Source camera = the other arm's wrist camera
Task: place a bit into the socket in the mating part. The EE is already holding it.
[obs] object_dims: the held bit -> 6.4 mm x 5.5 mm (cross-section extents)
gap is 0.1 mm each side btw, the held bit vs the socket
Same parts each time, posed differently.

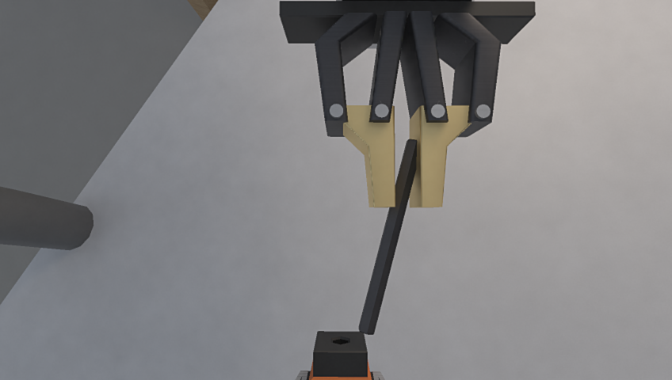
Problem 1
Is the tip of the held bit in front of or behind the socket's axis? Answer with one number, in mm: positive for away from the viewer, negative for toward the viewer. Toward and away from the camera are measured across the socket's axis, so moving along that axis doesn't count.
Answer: -7
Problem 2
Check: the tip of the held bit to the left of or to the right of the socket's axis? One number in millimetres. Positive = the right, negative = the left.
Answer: 9

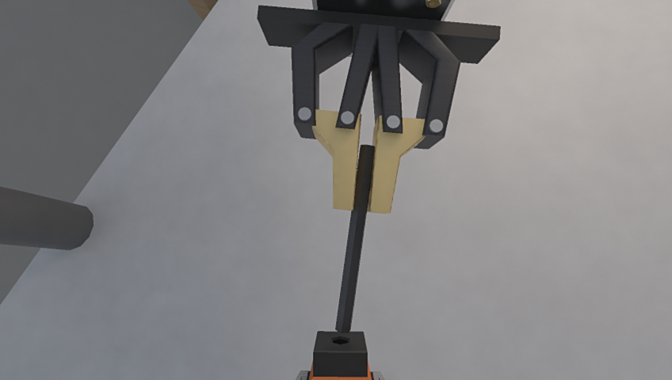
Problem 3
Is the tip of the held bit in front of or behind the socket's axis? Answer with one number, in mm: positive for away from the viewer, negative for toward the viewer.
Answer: 1
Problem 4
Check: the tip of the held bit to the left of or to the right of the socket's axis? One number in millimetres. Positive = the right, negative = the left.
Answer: 1

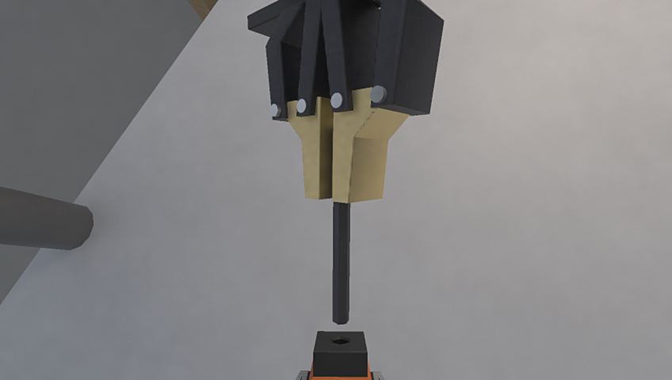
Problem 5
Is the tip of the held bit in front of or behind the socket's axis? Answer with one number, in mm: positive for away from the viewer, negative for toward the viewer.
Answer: -2
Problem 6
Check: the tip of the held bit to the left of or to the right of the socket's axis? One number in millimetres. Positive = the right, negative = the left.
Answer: 0
